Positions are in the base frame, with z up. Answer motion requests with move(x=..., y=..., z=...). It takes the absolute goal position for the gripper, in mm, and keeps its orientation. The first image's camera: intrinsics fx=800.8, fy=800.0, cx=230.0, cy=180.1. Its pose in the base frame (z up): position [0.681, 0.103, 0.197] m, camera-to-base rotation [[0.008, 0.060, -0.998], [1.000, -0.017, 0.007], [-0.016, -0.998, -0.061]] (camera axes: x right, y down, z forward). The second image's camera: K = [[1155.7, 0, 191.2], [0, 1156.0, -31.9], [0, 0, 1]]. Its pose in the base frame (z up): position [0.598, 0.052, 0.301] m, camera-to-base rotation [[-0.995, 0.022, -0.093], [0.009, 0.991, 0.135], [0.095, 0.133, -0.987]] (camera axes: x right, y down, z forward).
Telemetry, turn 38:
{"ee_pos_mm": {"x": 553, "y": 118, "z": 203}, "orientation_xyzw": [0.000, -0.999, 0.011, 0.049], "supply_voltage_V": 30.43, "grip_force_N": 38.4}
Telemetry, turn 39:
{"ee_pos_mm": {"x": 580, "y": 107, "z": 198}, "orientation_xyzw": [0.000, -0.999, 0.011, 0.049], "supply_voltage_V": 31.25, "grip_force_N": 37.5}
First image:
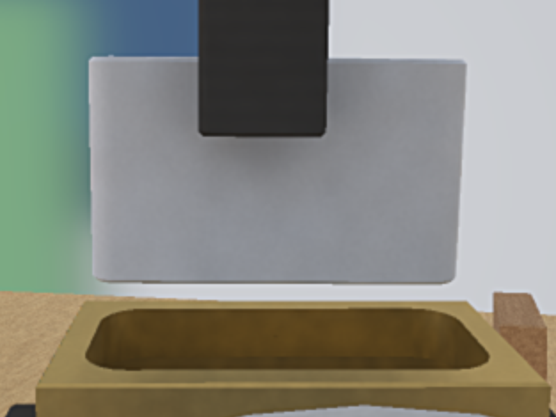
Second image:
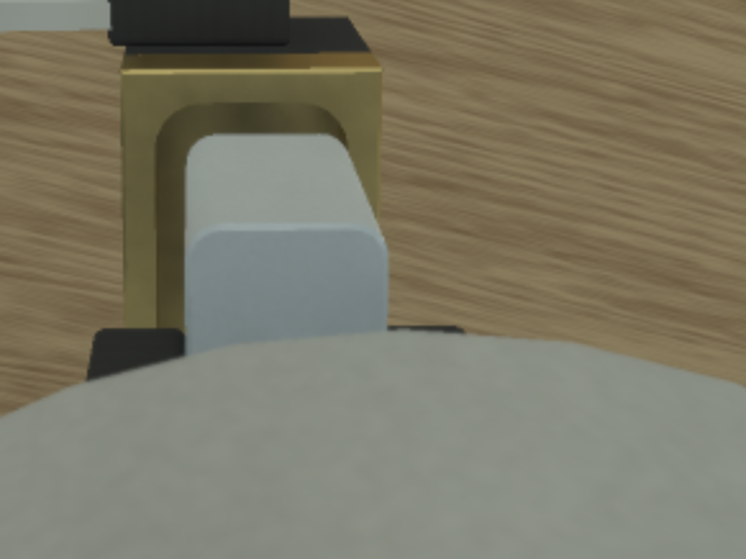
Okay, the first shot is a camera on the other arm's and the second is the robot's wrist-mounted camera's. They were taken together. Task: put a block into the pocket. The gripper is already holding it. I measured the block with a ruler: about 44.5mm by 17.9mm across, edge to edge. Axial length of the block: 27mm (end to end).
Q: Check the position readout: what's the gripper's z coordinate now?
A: 198
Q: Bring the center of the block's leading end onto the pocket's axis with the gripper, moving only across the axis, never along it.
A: move(x=581, y=109, z=198)
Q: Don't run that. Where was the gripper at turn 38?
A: {"x": 553, "y": 118, "z": 203}
